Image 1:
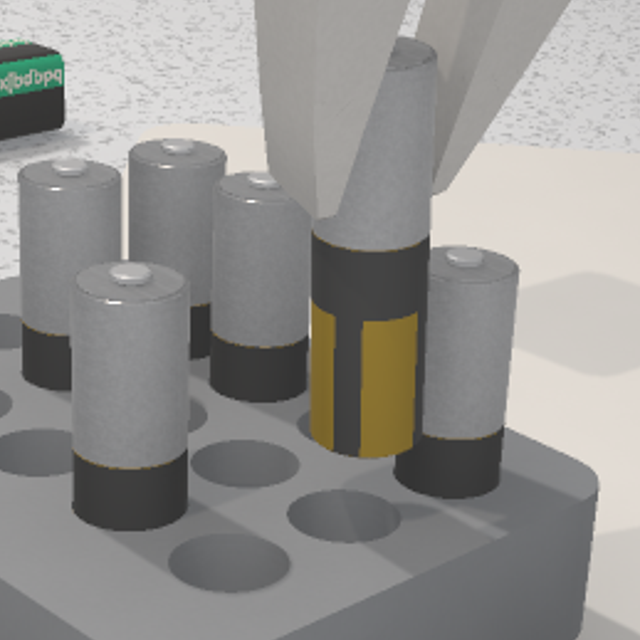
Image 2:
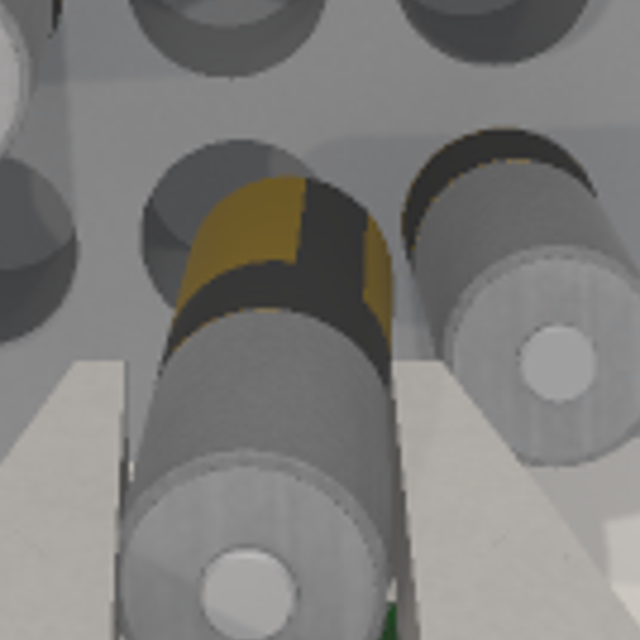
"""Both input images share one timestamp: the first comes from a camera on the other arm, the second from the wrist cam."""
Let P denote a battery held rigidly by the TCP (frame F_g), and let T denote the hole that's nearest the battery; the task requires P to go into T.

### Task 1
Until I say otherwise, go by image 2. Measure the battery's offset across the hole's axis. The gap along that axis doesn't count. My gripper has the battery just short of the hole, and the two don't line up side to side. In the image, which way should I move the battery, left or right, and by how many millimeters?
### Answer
Left, 3.4 mm

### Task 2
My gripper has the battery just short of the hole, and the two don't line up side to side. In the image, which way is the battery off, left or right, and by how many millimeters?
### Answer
Right, 3.4 mm

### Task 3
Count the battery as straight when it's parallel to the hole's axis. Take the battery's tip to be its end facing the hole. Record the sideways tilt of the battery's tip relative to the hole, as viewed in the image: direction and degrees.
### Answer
Right, 4°
